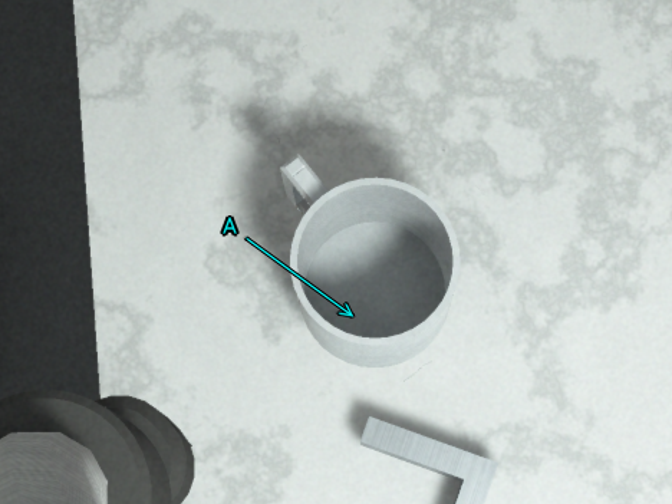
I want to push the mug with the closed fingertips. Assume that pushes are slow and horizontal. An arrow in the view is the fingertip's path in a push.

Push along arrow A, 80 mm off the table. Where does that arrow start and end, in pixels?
From [246, 238] to [351, 315]

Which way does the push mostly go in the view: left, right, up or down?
right

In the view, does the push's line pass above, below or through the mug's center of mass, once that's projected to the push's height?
Below it

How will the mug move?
It slides, and turns counterclockwise by about 40° (seen from above).
